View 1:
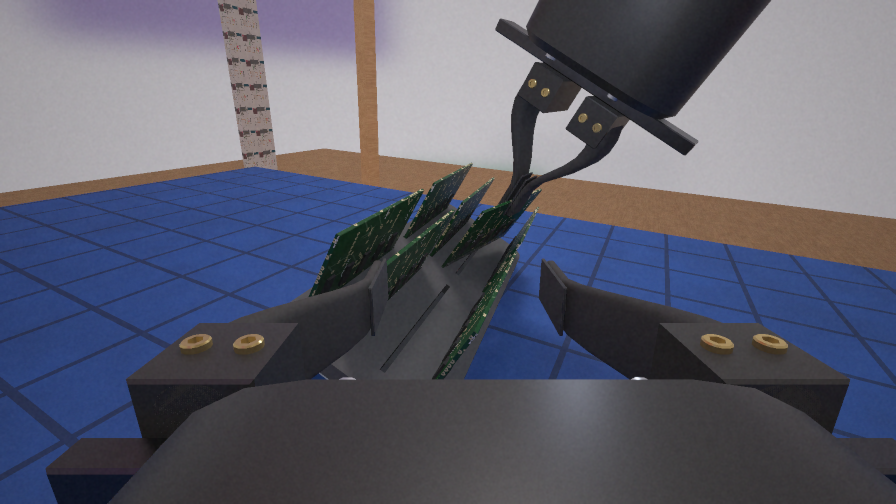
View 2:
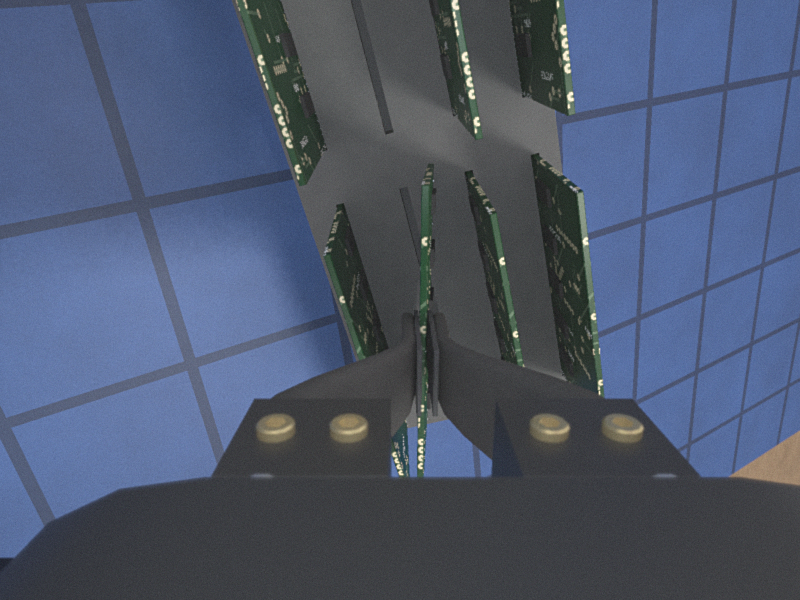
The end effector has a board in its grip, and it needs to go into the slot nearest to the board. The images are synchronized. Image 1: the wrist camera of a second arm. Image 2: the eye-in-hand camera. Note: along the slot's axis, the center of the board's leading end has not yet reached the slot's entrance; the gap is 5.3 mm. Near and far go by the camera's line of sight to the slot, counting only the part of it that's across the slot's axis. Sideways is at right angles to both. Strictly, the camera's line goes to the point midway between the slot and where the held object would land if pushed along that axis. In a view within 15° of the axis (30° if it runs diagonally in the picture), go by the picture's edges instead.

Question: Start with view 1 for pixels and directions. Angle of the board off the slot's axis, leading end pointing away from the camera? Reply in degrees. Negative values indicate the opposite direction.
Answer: 8.0

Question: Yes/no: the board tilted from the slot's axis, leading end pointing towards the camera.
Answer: No

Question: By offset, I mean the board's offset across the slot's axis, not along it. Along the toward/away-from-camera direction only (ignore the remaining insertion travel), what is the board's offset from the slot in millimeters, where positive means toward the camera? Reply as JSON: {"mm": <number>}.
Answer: {"mm": 6.9}

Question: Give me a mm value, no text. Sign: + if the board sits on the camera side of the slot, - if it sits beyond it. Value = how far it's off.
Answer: 6.9

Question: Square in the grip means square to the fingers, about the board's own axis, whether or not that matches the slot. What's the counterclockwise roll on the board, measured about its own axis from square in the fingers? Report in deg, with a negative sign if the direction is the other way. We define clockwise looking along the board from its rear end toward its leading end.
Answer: -0.2

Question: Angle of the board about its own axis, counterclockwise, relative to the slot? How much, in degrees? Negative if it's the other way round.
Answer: -14.3

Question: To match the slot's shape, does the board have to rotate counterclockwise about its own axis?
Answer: Yes

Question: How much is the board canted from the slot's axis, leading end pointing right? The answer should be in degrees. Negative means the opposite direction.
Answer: -3.7

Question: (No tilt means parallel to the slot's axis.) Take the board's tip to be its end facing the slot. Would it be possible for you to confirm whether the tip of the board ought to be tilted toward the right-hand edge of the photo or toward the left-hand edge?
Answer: It ought to be tilted toward the right-hand edge.

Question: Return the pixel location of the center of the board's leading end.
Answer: (476, 249)

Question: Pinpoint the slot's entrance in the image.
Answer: (474, 251)

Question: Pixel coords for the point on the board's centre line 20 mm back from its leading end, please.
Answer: (492, 228)

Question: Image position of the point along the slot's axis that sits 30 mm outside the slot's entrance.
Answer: (497, 216)

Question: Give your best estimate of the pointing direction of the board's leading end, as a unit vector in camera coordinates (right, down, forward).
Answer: [-0.48, 0.65, 0.59]

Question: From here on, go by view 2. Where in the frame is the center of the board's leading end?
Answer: (428, 292)

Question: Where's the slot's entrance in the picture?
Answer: (432, 303)

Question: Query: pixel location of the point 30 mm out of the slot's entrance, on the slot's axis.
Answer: (441, 353)

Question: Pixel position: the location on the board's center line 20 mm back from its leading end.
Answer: (426, 316)

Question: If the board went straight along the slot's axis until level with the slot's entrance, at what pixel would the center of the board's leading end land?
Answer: (427, 285)

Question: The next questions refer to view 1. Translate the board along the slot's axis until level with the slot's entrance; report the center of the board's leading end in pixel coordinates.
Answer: (472, 255)

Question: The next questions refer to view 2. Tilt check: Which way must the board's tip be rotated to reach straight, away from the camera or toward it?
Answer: The tip must be rotated 7.6° toward the camera.

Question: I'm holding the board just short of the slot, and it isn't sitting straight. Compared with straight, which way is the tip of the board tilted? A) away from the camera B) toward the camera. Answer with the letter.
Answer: A
